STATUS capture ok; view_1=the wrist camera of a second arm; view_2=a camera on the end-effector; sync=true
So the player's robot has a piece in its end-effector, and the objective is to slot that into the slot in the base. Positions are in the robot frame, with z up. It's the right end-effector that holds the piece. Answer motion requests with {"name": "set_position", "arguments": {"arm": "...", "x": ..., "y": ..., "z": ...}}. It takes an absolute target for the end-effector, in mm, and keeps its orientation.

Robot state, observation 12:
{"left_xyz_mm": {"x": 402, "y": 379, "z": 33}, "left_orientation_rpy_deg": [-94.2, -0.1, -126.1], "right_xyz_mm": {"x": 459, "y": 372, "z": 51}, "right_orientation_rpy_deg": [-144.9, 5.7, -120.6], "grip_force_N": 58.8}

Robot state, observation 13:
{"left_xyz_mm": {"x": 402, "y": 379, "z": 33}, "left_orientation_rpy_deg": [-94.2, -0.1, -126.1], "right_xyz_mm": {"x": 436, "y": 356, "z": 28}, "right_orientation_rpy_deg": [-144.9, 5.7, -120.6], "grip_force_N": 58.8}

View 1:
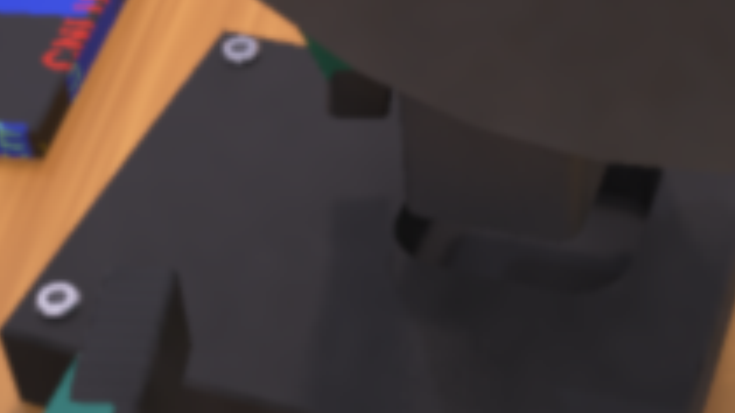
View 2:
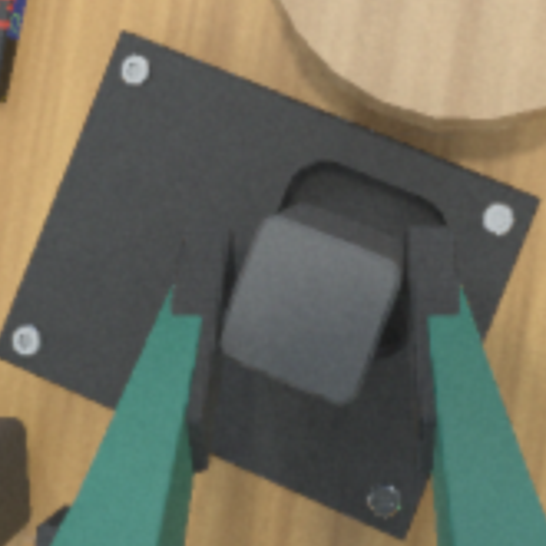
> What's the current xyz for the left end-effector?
{"x": 402, "y": 379, "z": 33}
